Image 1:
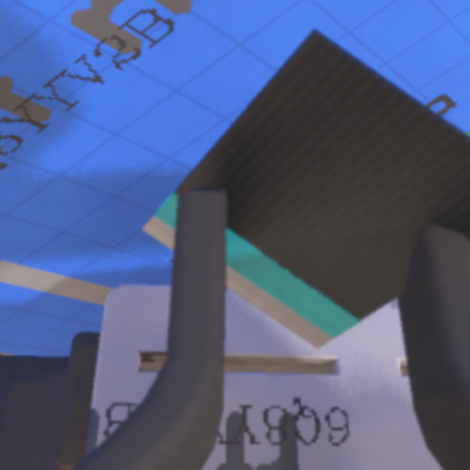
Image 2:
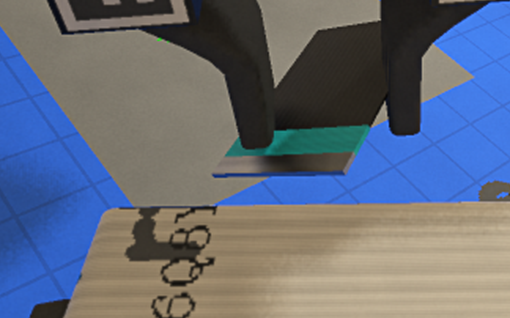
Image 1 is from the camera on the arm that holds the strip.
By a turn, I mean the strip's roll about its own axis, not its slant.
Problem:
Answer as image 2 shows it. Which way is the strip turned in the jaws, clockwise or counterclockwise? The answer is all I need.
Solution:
counterclockwise
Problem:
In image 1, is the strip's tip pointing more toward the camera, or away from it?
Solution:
away
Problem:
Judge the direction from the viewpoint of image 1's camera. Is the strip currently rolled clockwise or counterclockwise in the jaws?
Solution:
clockwise
